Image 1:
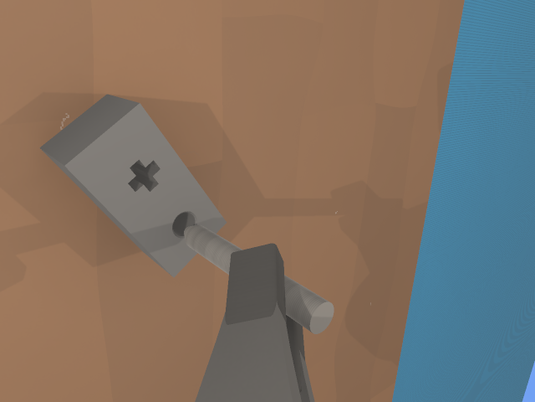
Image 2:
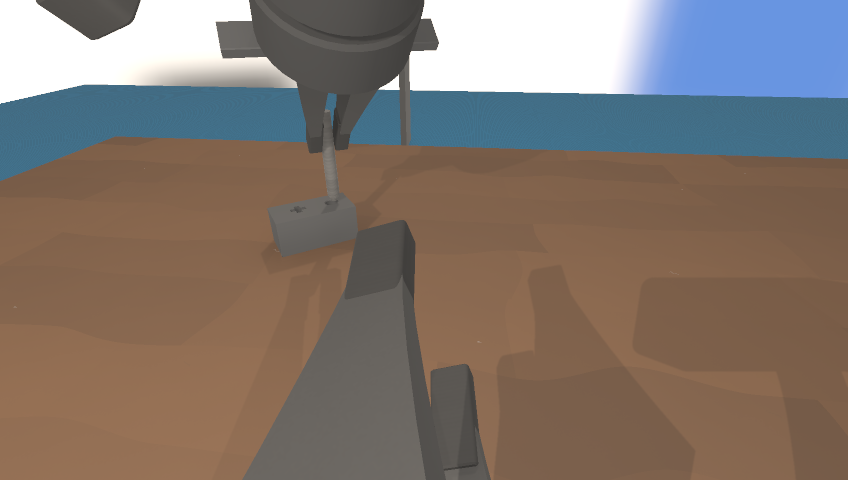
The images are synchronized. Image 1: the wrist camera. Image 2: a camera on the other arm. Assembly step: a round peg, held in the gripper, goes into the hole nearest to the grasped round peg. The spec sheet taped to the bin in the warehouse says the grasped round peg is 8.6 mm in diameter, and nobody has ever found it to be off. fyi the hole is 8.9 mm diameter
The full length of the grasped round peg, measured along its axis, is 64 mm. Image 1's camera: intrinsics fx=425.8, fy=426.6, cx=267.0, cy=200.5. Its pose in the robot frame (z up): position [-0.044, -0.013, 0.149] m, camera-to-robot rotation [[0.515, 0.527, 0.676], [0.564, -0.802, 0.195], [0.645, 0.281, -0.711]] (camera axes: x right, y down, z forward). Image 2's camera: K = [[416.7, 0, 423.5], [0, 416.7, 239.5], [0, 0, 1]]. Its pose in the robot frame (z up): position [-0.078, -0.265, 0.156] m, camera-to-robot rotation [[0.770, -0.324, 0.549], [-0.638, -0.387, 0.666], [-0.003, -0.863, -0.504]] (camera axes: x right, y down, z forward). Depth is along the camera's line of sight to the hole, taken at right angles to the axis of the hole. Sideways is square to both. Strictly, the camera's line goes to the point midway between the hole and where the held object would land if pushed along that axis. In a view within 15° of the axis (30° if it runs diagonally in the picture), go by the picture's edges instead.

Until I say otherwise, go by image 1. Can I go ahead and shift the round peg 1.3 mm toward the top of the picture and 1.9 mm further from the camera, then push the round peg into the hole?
Not yet. That move goes the wrong way. Move the round peg 1.3 mm toward the top of the picture and 1.9 mm nearer to the camera. Then push it straight in.
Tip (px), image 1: [188, 231]
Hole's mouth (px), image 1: [185, 224]
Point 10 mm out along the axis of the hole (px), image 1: [200, 234]
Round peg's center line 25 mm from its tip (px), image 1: [230, 258]
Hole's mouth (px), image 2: [331, 202]
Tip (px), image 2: [334, 199]
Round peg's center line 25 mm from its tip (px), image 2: [330, 167]
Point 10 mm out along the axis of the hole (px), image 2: [329, 189]
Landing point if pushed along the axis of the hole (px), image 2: [334, 201]
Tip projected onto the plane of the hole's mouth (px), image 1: [186, 230]
